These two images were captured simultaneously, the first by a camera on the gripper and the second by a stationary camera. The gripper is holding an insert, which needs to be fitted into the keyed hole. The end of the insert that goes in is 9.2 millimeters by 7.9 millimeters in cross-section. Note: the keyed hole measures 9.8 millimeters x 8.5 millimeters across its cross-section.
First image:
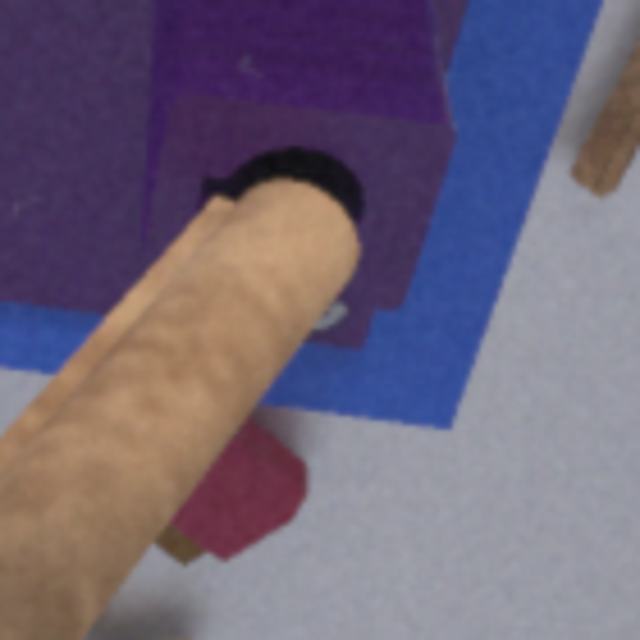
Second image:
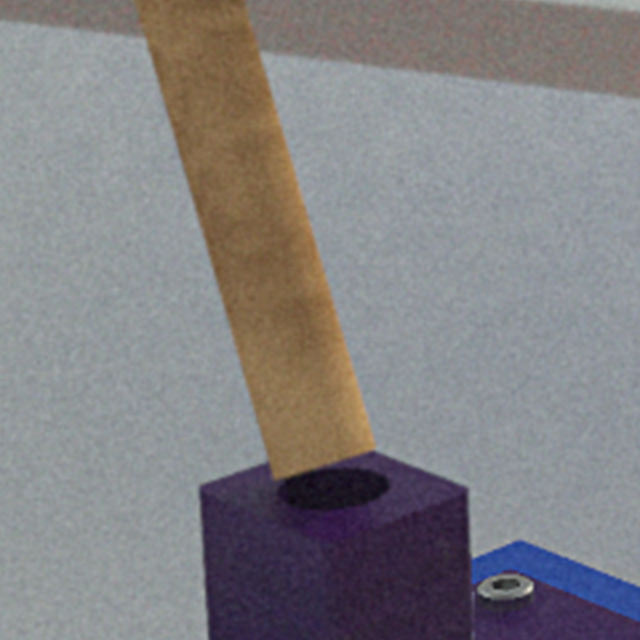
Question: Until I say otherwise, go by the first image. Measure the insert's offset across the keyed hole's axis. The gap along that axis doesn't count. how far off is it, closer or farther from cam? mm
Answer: farther, 0.9 mm
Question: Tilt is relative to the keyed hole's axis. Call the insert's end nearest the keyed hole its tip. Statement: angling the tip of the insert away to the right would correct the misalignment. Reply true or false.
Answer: false
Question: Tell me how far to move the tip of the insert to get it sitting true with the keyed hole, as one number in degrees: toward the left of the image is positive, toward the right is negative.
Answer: 23.2°
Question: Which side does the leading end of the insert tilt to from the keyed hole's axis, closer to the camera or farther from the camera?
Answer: Farther
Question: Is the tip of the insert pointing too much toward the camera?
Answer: No
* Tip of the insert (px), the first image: (293,240)
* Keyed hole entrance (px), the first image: (291,205)
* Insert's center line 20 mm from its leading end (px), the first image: (148,420)
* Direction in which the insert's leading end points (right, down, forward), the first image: [0.55, -0.50, 0.67]
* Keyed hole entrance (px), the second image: (333,488)
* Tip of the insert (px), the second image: (325,463)
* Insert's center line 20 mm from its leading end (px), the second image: (251,211)
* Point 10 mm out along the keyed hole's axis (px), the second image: (327,364)
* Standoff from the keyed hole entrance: 2.3 mm
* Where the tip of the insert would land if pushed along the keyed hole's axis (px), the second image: (327,492)
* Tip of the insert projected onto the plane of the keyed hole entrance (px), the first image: (292,217)
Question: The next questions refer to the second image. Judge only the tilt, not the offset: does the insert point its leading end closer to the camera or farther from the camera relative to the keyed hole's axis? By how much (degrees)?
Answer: 20.4° closer
